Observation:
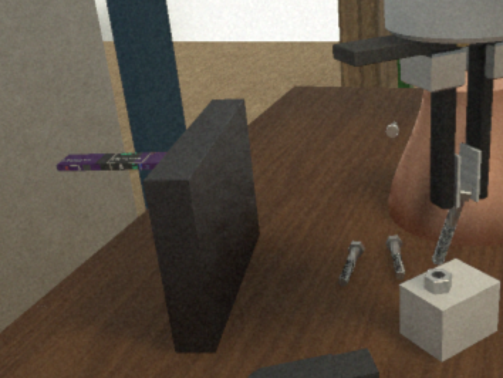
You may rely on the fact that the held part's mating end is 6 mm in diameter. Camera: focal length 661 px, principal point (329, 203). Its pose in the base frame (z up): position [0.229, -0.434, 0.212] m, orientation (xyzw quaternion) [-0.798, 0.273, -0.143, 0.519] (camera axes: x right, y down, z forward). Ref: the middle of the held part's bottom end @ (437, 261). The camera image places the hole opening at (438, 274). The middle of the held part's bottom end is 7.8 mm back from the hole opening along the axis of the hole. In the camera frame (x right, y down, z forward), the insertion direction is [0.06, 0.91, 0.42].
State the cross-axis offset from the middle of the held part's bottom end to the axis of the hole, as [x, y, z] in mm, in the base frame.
[0.6, -0.1, 0.0]
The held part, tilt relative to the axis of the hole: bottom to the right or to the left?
Left
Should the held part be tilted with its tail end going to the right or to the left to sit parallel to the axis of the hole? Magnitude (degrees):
Left, 15.1 deg
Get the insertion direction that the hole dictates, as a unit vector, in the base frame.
[0.00, 0.00, -1.00]
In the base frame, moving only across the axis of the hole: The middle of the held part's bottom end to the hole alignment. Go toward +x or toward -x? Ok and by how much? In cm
+x, 0.06 cm
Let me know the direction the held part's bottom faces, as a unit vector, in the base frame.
[-0.13, 0.24, -0.96]
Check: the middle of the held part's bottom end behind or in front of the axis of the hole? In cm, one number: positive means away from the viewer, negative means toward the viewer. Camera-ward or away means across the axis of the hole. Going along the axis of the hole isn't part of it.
-0.03
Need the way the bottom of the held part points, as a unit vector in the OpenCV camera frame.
[-0.19, 0.84, 0.51]
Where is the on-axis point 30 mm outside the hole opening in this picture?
(439, 221)
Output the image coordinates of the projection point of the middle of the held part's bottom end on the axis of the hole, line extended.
(438, 261)
